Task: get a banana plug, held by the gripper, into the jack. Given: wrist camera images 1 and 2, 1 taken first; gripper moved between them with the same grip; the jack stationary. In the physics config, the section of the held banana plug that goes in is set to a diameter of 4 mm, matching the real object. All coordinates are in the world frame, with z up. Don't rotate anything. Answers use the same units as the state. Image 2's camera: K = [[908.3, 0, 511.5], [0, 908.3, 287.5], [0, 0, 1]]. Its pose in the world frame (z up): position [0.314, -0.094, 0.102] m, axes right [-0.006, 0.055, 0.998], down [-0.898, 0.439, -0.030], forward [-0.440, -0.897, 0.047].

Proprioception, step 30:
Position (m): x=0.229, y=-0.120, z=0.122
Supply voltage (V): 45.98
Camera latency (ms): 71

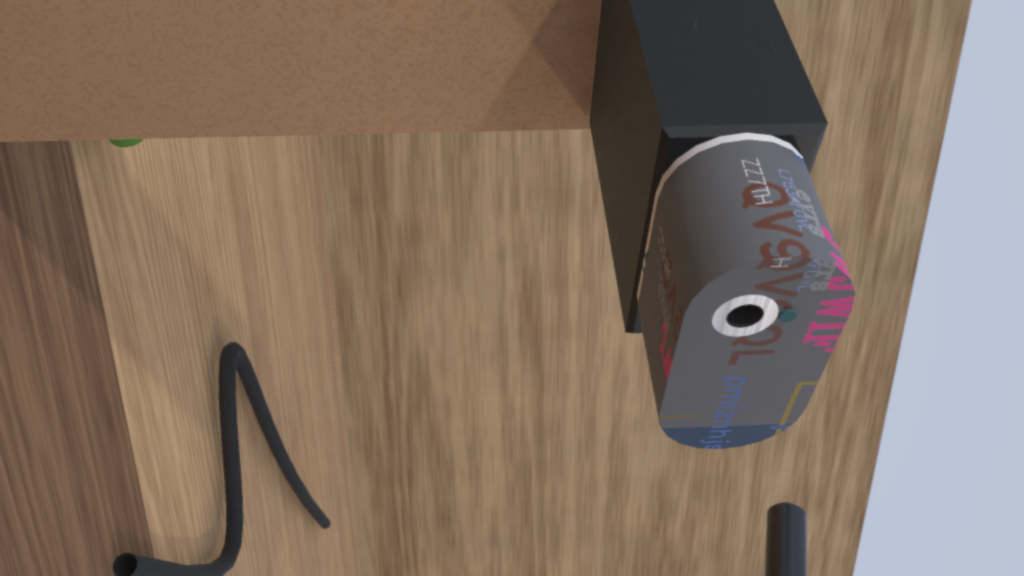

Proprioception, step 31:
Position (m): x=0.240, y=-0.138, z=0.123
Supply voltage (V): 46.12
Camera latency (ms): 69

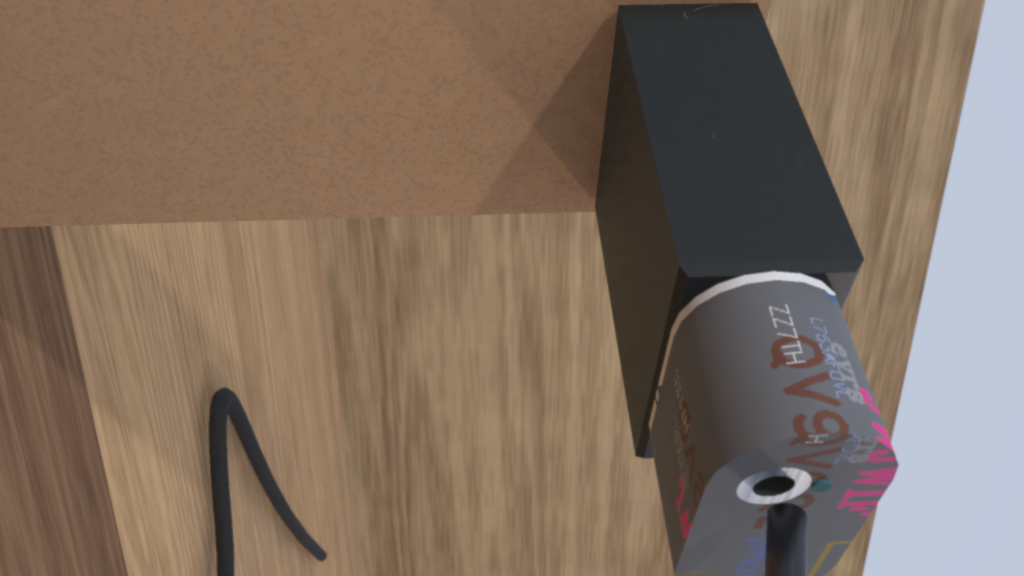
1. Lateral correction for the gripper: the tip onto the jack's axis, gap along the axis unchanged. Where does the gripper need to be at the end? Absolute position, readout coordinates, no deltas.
x=0.242, y=-0.137, z=0.121
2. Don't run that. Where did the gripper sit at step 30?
x=0.229, y=-0.120, z=0.122
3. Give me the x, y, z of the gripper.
x=0.240, y=-0.138, z=0.123
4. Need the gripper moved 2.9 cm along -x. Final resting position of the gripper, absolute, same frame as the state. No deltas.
x=0.211, y=-0.138, z=0.123
